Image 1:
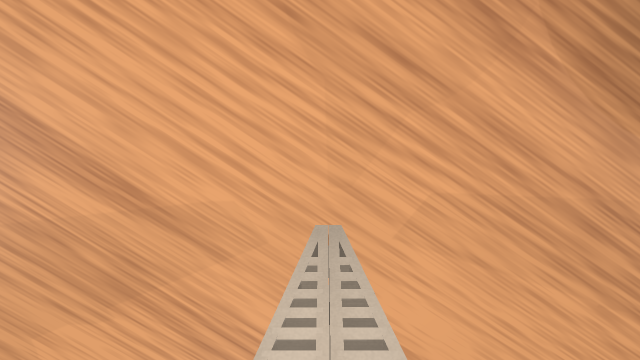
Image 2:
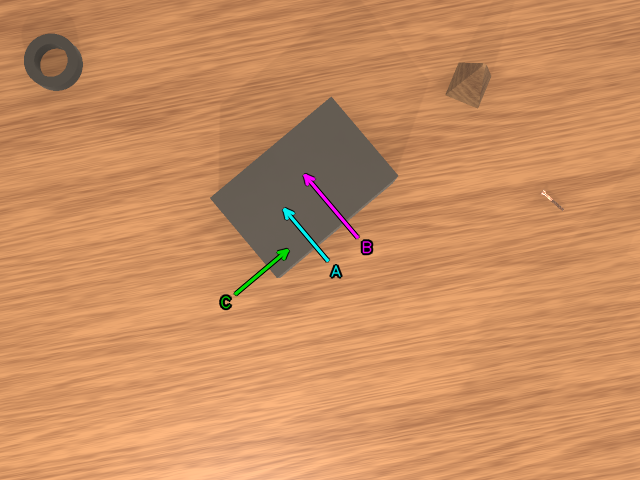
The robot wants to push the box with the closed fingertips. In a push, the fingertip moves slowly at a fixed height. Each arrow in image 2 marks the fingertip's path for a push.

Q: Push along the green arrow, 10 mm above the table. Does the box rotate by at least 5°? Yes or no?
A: Yes
